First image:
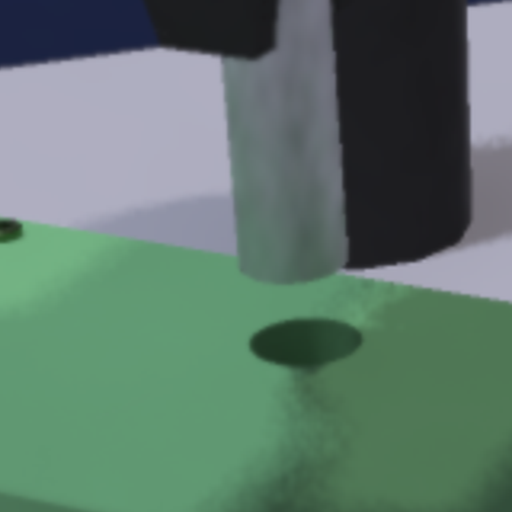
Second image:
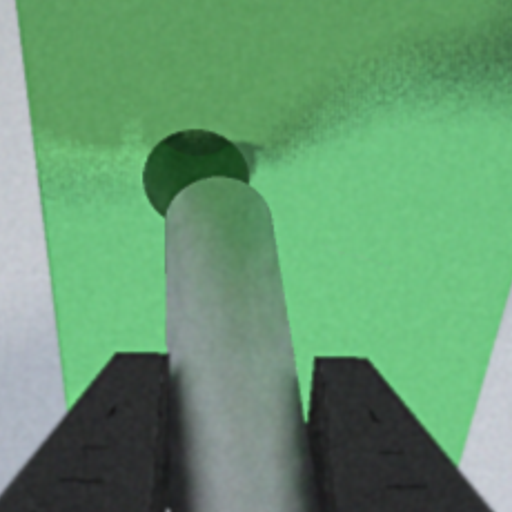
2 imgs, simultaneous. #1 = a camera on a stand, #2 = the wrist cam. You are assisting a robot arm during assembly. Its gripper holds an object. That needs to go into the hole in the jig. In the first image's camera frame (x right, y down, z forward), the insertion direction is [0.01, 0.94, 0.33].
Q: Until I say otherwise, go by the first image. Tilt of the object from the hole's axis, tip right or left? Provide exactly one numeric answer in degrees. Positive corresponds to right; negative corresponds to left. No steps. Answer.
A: 1

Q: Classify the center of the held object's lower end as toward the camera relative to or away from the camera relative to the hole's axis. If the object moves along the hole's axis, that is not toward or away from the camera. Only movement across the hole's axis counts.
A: toward

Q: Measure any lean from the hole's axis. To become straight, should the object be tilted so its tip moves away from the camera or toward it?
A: It should be tilted so its tip moves toward the camera.

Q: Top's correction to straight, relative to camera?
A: 2° away from the camera.
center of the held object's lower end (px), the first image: (293,260)
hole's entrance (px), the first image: (305,341)
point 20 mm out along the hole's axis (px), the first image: (297,171)
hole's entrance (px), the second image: (196,180)
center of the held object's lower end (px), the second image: (218,227)
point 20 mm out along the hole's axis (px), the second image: (195,277)
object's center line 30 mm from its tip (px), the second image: (235,412)
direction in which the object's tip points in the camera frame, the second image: [-0.07, -0.73, 0.68]
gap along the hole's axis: 10.7 mm
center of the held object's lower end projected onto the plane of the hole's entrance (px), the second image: (217,178)
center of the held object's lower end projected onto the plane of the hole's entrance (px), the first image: (297,351)
